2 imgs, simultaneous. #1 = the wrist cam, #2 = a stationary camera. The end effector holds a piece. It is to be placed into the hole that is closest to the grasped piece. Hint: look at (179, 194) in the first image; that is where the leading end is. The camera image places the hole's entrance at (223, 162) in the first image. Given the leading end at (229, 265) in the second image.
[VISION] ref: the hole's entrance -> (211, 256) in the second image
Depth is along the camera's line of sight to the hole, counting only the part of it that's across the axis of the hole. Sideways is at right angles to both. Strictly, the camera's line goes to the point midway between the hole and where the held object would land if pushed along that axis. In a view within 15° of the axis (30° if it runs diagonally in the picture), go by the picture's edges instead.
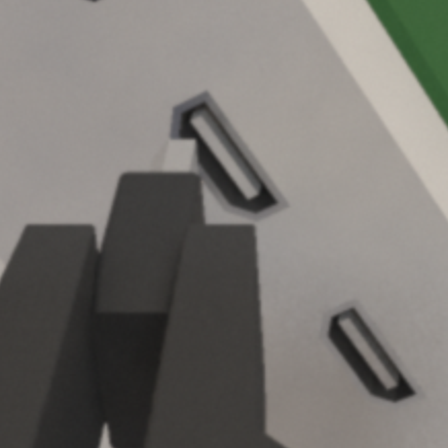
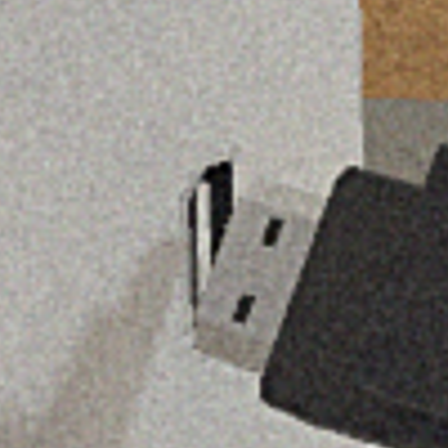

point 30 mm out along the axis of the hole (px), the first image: (164, 336)
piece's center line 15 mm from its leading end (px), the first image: (160, 284)
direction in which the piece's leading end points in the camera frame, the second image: [-0.82, -0.24, 0.52]
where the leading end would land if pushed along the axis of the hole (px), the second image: (178, 253)
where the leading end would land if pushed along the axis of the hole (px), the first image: (189, 167)

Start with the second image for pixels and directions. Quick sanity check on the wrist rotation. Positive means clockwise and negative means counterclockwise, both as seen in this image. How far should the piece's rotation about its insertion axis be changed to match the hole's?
-31°

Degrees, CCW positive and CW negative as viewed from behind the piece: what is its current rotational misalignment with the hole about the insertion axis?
-31°

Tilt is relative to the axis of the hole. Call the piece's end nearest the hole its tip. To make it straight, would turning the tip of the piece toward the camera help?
No

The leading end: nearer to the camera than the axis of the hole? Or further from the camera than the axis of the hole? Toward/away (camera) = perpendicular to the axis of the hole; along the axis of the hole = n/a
nearer

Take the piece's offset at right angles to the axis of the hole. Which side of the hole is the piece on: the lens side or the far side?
the lens side

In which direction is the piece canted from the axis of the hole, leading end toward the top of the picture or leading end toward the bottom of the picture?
up

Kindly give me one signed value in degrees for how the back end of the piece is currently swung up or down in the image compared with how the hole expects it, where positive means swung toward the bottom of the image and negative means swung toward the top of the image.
+3°
